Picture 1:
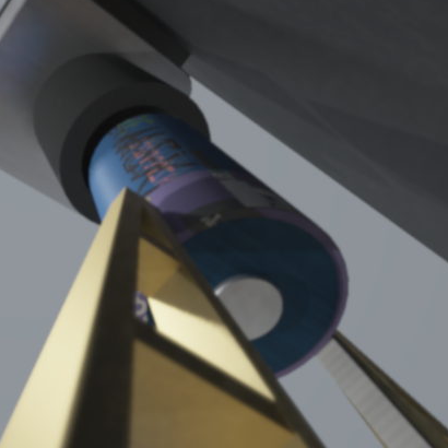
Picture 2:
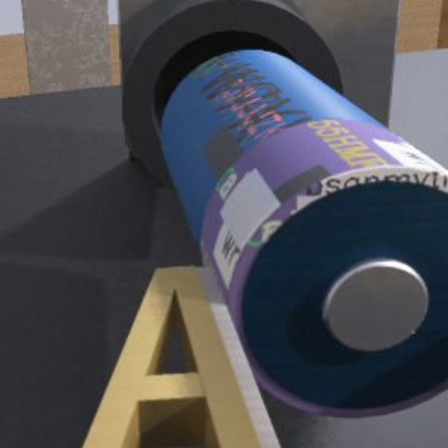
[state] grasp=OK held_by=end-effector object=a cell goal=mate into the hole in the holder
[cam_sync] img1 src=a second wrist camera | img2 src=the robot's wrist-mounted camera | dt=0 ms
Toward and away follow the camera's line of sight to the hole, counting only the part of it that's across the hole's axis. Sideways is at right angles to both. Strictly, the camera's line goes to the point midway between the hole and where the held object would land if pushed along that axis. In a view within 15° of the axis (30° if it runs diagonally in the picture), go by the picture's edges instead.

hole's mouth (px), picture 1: (136, 160)
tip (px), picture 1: (150, 173)
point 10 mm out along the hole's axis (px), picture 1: (149, 173)
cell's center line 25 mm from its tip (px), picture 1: (176, 210)
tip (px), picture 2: (243, 131)
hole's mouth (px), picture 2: (229, 107)
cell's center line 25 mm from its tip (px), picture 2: (279, 179)
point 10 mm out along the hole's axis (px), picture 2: (231, 122)
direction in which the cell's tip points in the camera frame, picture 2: [-0.01, -0.32, 0.95]
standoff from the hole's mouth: 13.3 mm
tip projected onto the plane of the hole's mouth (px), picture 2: (239, 109)
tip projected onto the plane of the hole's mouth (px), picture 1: (133, 155)
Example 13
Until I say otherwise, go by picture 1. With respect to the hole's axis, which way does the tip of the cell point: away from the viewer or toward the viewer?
away
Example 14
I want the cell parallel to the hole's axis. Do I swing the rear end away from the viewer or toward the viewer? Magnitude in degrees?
away, 9 deg
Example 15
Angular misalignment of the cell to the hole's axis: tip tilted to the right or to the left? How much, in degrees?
right, 4 deg
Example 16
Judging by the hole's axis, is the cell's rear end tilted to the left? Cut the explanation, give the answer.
yes
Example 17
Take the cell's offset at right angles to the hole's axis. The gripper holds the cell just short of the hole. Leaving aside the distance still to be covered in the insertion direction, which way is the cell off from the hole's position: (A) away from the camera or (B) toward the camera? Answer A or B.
B
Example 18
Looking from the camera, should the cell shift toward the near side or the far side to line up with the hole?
Far side
